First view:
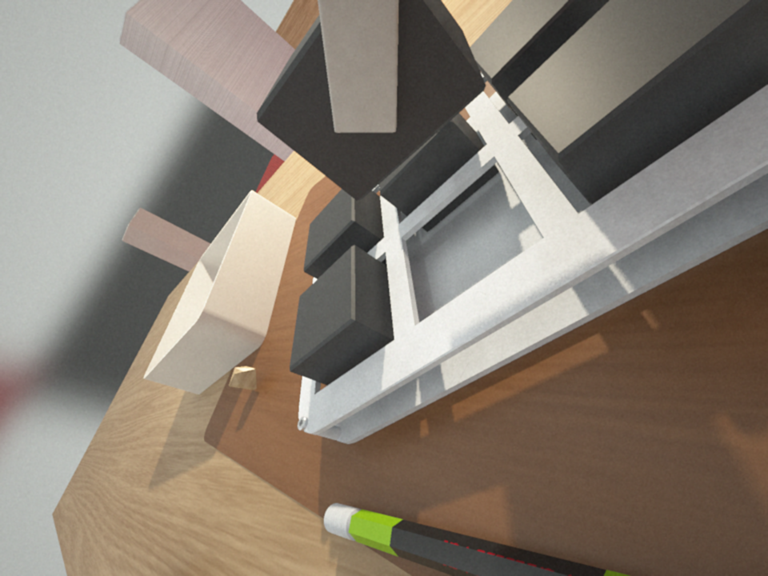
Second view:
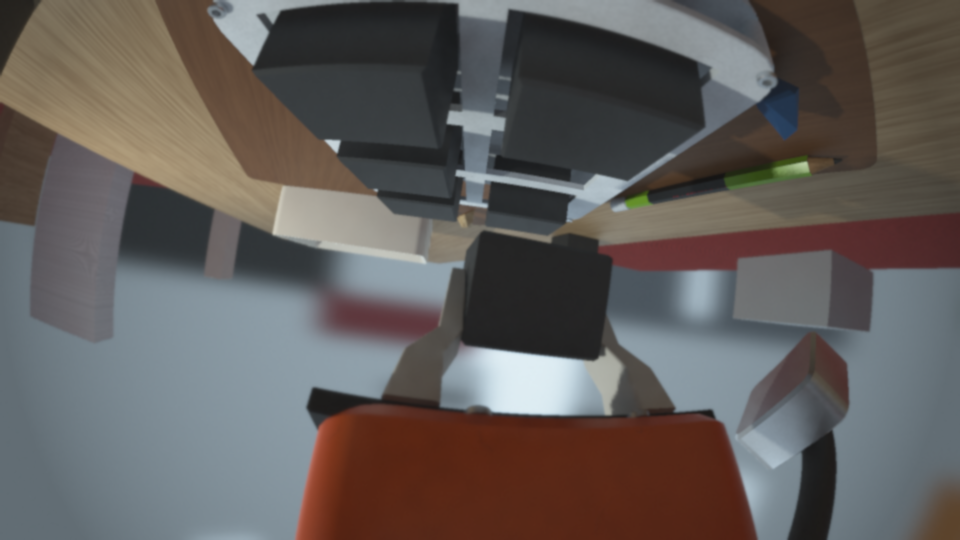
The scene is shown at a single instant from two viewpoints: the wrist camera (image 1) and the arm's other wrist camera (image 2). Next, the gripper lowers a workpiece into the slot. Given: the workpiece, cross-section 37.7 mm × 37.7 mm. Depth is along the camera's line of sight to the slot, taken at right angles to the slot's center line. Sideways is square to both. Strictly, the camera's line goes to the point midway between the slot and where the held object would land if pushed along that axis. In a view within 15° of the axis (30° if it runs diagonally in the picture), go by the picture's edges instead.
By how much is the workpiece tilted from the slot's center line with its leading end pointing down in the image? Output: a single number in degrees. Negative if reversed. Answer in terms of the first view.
2
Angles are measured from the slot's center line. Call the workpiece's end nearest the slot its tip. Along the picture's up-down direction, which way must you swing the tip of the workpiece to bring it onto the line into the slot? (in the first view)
Upward
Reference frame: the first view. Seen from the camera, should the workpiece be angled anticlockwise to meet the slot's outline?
Yes
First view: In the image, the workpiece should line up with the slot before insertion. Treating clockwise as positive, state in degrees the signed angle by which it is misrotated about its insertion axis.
+6°
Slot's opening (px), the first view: (456,237)
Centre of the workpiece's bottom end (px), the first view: (413,116)
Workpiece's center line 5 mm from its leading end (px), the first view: (400,102)
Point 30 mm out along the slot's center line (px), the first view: (388,182)
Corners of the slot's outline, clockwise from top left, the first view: (401,237), (494,155), (544,237), (414,326)
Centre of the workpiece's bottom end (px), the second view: (531,250)
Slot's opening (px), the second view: (546,164)
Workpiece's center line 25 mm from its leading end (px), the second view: (519,330)
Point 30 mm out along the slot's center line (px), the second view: (537,241)
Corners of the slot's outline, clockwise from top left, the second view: (491,129), (624,155), (583,190), (485,173)
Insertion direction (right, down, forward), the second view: [0.14, -0.99, 0.05]
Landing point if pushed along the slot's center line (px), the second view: (543,145)
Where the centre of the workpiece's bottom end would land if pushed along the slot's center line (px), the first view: (493,196)
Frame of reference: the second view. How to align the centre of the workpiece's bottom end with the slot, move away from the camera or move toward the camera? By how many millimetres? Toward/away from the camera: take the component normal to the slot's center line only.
Away, 16.7 mm
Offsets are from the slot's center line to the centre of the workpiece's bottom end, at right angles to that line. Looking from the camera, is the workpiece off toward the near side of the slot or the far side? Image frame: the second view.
Near side
